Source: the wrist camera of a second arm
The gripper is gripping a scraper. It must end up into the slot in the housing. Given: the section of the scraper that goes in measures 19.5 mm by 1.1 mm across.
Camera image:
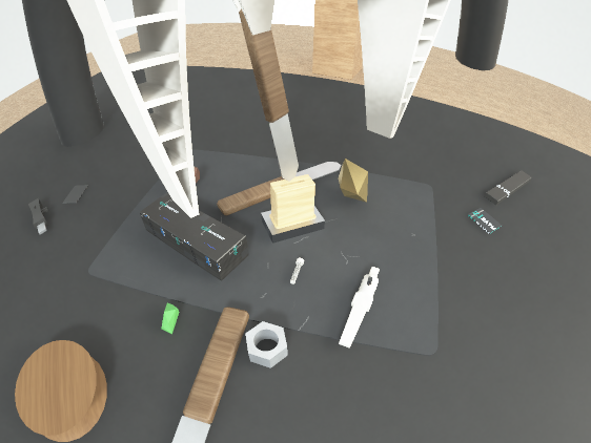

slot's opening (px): [292, 183]
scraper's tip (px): [292, 179]
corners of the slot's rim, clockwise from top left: [280, 185], [303, 179], [304, 181], [281, 186]
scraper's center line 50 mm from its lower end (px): [280, 127]
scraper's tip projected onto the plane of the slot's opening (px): [292, 179]
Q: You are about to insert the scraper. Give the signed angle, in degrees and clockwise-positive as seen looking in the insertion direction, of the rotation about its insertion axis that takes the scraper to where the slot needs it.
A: +26°
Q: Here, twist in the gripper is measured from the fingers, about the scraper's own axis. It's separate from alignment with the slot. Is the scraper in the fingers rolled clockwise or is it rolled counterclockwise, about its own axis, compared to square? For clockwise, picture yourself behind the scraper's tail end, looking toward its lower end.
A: counterclockwise
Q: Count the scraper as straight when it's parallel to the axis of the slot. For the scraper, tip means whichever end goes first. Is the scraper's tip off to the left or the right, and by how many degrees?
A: The right, 10°
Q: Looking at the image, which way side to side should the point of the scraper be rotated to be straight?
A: Left
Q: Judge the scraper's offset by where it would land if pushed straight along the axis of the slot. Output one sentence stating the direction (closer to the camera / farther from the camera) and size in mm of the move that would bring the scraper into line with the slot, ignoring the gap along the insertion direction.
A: Move it 5.1 mm closer to the camera.
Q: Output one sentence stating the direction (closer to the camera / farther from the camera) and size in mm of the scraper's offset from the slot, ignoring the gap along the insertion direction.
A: The scraper is 5.1 mm farther from the camera.
